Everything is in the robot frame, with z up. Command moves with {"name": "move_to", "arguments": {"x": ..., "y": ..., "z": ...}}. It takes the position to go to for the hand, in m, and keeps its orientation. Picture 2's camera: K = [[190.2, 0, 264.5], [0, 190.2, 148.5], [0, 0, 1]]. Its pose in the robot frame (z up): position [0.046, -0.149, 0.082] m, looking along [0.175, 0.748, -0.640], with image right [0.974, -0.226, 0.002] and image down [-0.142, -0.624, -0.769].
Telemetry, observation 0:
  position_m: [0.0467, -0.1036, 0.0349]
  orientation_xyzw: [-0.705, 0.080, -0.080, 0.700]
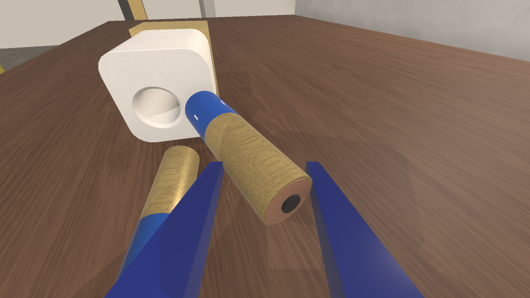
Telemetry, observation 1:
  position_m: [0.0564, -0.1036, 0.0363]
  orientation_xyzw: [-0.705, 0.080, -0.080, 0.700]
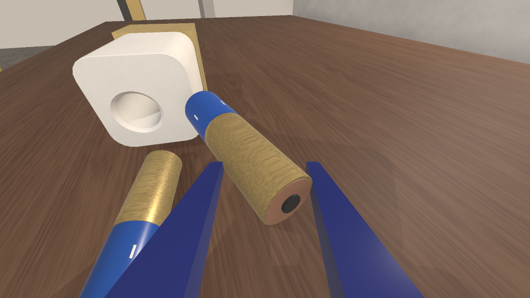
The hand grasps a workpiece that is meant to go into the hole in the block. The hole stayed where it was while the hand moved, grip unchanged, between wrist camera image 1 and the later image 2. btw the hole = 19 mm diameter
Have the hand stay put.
{"name": "move_to", "arguments": {"x": 0.0564, "y": -0.1036, "z": 0.0363}}
